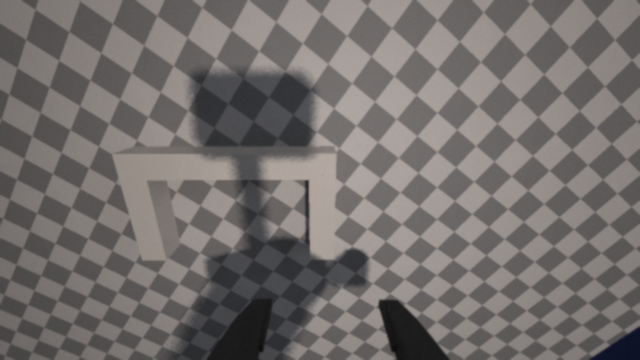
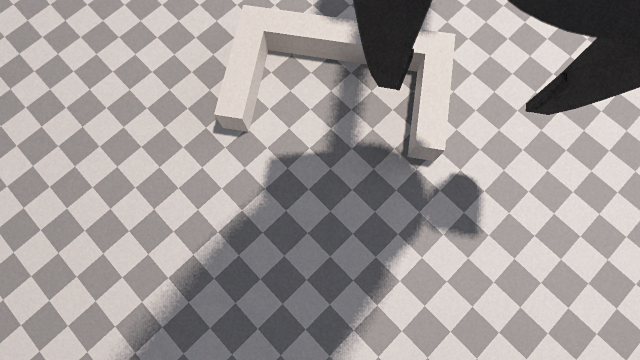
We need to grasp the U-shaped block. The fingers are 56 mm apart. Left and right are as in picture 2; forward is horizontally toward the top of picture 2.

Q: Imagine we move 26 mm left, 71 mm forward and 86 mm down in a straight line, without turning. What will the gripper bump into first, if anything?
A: The U-shaped block
